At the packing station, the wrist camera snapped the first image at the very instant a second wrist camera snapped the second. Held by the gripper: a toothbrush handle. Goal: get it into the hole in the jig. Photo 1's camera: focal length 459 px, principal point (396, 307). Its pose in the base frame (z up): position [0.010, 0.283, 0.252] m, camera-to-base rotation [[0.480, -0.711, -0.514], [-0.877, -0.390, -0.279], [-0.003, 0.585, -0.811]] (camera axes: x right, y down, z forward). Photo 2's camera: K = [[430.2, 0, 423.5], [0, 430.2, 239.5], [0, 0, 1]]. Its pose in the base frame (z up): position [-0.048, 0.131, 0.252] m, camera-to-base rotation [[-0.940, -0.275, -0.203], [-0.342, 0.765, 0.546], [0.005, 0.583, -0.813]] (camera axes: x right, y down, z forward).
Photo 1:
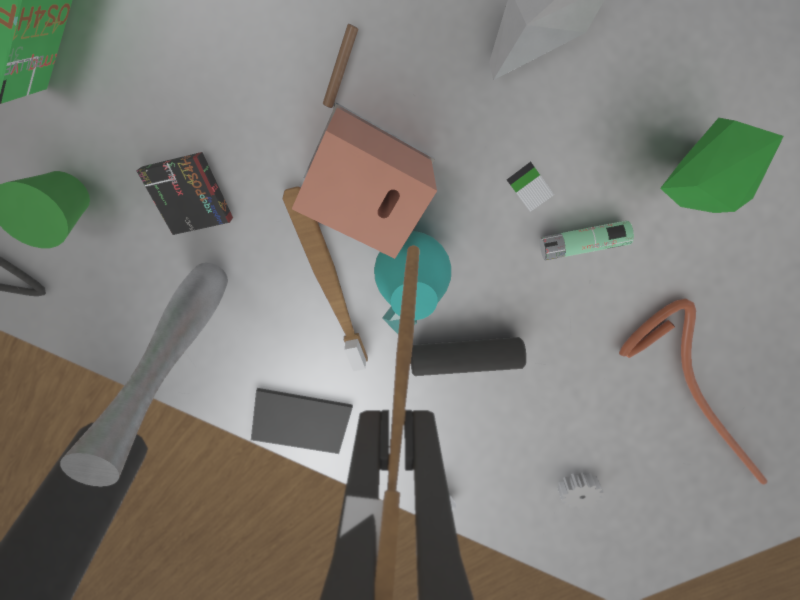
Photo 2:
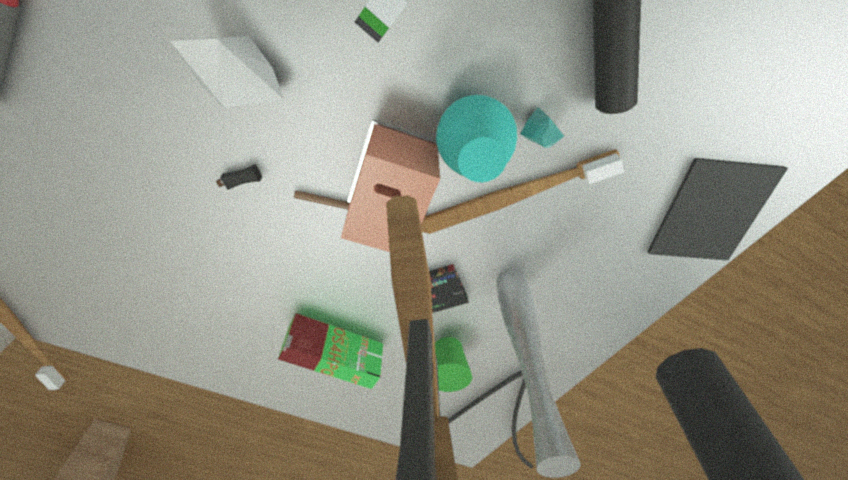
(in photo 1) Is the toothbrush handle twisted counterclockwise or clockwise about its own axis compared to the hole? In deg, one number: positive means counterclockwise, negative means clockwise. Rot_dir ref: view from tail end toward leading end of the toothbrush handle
23.2
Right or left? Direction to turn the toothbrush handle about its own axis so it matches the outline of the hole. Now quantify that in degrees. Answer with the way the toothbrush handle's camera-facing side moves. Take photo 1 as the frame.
right, 23.2°
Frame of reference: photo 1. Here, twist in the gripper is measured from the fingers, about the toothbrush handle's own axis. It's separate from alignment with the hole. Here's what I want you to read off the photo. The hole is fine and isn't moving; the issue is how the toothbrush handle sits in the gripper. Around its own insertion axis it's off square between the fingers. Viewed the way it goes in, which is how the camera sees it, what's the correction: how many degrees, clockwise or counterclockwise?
5.3 degrees counterclockwise
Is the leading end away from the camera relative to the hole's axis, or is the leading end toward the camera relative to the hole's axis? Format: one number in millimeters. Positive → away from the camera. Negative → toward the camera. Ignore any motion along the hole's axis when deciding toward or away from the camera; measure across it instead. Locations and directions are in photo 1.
10.8
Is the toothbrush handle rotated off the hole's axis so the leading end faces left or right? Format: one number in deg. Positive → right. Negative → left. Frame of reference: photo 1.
4.3
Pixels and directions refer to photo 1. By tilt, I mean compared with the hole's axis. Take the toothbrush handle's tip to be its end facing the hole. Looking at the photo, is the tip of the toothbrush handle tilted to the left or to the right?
To the right.
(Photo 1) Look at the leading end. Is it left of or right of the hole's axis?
right
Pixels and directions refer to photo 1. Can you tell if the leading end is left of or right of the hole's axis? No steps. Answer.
right
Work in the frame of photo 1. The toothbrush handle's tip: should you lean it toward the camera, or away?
away
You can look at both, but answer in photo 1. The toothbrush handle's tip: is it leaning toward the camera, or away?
toward
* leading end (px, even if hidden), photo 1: (412, 254)
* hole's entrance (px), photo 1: (388, 204)
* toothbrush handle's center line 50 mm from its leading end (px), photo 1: (405, 334)
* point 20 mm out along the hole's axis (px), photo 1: (387, 222)
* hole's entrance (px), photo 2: (387, 191)
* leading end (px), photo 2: (401, 198)
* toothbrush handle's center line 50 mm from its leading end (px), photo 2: (409, 270)
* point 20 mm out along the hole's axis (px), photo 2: (384, 210)
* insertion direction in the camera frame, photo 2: [0.00, -0.58, 0.81]
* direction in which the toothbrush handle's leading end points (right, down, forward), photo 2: [-0.11, -0.63, 0.77]
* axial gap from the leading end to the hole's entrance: 29.3 mm
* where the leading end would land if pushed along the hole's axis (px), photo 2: (403, 170)
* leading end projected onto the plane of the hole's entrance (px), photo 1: (411, 224)
